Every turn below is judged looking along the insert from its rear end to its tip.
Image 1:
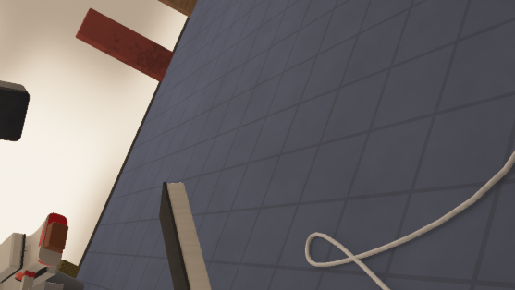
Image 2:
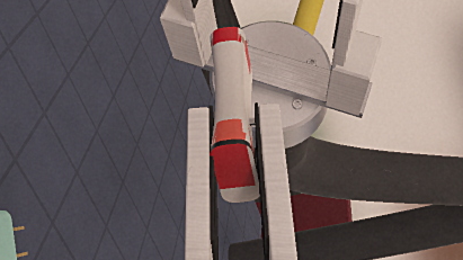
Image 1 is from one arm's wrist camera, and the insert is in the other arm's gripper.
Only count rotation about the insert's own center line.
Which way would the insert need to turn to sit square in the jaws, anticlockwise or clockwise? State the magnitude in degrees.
Clockwise, 7 degrees
